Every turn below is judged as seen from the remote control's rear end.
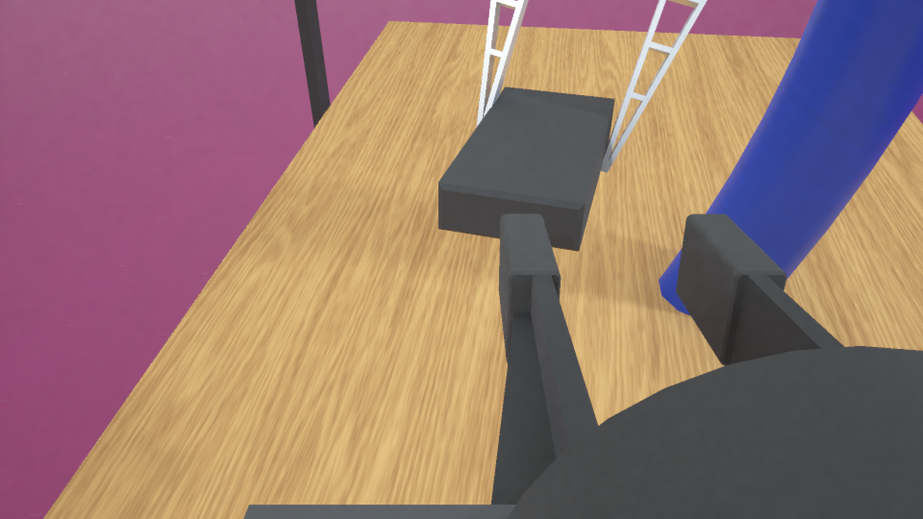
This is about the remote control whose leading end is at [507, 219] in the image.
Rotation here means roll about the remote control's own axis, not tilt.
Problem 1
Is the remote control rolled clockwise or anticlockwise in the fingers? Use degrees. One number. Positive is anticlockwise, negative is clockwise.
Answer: -11
